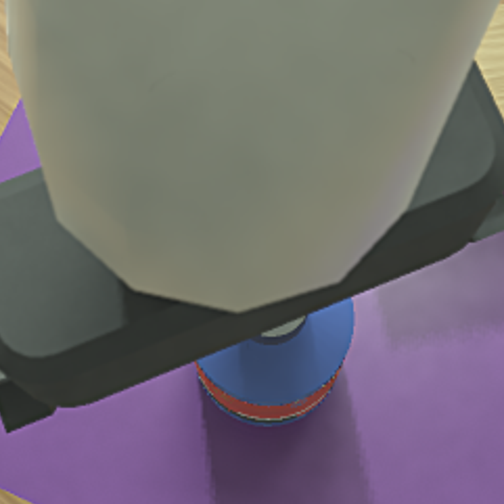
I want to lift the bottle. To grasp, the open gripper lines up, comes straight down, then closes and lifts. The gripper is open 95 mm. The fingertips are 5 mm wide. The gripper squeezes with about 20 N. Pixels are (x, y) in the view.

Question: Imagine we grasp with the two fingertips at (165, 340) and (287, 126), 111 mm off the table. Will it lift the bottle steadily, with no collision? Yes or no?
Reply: No
